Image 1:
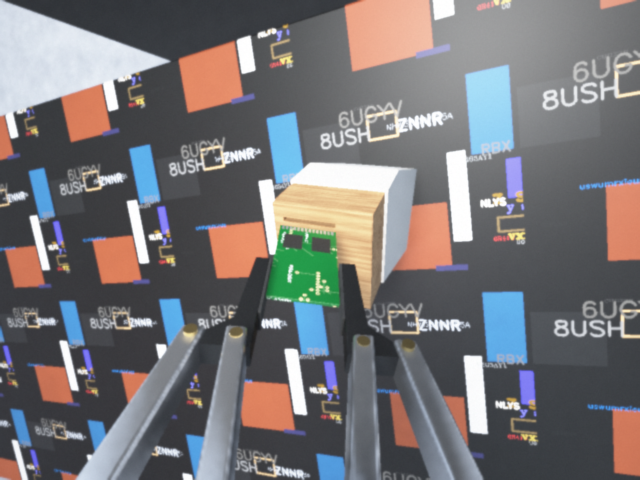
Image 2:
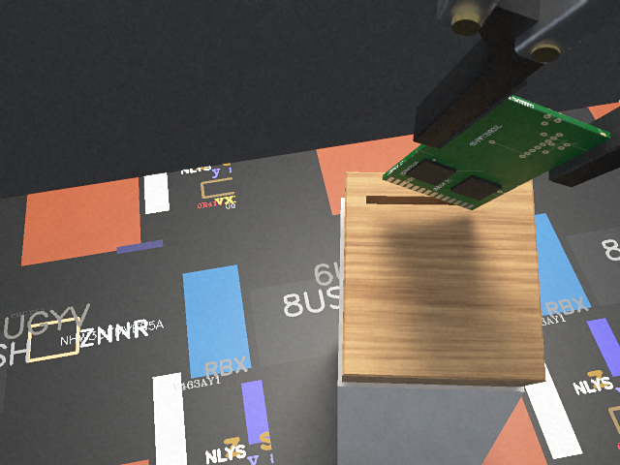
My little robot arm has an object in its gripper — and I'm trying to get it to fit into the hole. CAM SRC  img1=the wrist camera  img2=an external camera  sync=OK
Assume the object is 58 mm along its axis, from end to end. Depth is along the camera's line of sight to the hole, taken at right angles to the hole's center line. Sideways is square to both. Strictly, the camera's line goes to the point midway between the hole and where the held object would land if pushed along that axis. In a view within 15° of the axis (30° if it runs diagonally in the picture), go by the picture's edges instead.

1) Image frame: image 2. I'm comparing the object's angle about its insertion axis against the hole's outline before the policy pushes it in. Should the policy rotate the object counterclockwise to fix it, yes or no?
Yes.

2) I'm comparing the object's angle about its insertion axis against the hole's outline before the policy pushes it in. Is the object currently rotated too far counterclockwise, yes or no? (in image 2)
No.

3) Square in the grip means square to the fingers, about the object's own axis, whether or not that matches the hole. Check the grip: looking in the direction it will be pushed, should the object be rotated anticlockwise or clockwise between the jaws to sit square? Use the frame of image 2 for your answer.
It should be rotated anticlockwise between the jaws.

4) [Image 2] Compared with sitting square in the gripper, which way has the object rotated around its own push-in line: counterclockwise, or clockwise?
It has rotated clockwise, by 4 degrees.

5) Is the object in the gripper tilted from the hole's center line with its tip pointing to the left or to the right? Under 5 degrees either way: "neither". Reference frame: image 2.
left

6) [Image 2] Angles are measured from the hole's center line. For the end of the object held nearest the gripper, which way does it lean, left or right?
right
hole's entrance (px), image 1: (308, 222)
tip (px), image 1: (308, 229)
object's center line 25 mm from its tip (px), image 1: (306, 255)
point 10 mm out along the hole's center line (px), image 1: (301, 231)
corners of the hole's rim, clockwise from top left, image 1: (283, 216), (335, 223), (335, 228), (283, 221)
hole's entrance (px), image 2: (416, 200)
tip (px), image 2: (427, 193)
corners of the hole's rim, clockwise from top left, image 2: (366, 195), (467, 196), (467, 205), (366, 204)
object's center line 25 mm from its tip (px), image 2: (471, 164)
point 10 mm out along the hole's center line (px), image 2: (420, 189)
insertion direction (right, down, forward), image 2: [0.05, 0.28, 0.96]
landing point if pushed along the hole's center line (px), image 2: (424, 201)
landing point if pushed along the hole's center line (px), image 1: (313, 223)

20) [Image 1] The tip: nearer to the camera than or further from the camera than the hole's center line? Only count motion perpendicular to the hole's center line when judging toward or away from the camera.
nearer
